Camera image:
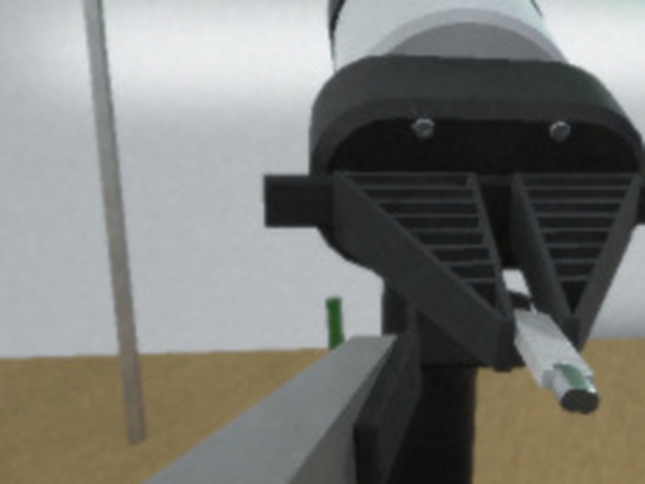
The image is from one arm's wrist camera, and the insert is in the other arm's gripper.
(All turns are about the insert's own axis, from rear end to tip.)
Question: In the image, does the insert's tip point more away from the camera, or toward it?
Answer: Toward
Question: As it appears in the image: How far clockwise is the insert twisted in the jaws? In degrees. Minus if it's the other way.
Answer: 11
